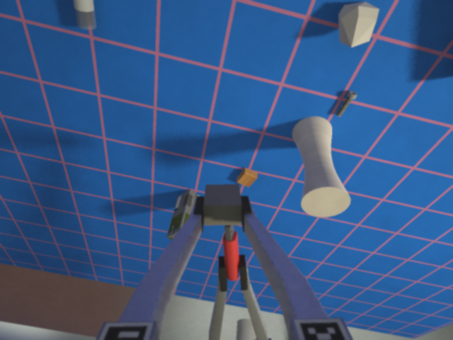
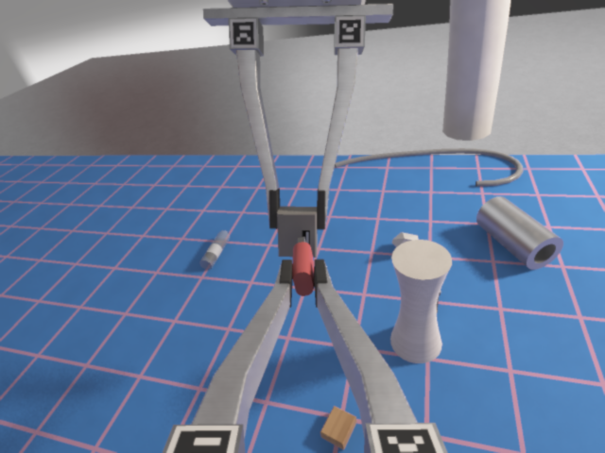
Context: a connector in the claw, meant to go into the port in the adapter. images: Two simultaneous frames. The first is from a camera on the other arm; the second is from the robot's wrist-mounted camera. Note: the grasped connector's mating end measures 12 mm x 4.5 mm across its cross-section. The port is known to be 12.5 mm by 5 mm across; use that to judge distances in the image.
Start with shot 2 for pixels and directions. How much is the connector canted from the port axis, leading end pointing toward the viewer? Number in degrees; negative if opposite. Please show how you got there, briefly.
If it were straight, the connector would be seen about 22° from end-on
It's seen about 21° from end-on
Its back end leans 22 - 21 = 1° toward the viewer, so its leading end points away from the viewer
So: -1
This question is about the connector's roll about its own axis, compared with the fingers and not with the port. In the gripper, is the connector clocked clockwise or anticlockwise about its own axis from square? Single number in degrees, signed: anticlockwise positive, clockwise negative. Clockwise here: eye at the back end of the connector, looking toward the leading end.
12
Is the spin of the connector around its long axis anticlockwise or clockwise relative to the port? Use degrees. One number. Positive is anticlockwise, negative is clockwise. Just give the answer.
12
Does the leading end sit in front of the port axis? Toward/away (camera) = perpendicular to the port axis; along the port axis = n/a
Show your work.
Shot 2: leading end at (303, 246), port at (305, 239)
Shot 1: leading end at (228, 222), port at (230, 211)
Let g be the gap along the axis, d the offset away from shot 2's camera, and s the offset to the right in shot 2
s ≈ -1.0 mm
In shot 2 it looks 4.4 mm out along the axis: 0.35 g + 0.94 d + 0.01 s = 4.4
In shot 1 it looks 7.7 mm out along the axis: 0.84 g - 0.52 d - 0.11 s = 7.7
Solving: g = 9.7 mm, d = 1.1 mm
So: No
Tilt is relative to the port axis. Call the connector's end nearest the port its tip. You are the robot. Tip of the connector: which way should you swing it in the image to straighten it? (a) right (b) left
a
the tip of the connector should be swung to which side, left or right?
right
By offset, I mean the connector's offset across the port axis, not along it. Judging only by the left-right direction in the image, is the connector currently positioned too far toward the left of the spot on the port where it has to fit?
Yes
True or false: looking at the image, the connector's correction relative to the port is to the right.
True
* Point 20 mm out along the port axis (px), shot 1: (230, 234)
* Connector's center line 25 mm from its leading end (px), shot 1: (231, 249)
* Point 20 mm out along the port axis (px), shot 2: (303, 251)
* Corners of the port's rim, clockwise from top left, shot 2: (301, 230), (309, 230), (309, 248), (302, 248)
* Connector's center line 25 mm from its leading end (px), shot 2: (303, 262)
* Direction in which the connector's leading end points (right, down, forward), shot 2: [0.00, -0.31, 0.95]
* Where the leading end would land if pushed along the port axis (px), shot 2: (304, 240)
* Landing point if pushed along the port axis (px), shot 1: (228, 211)
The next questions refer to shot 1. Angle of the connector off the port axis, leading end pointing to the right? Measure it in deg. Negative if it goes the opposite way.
-4
